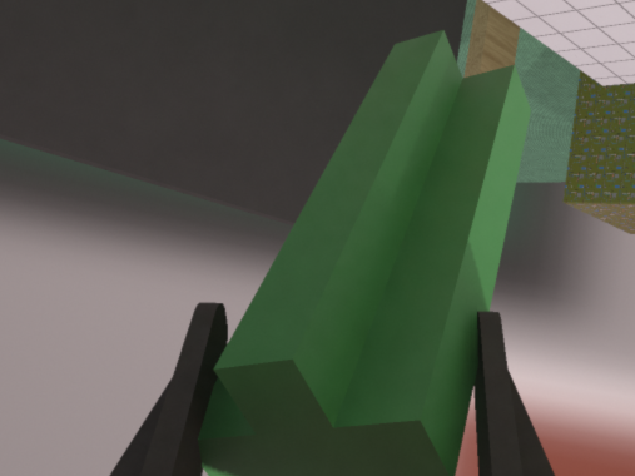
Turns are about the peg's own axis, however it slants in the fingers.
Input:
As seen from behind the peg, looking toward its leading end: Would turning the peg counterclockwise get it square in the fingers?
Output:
no
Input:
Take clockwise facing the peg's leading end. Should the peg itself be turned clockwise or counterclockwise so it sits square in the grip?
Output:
counterclockwise
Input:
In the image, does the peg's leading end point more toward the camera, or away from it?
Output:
away
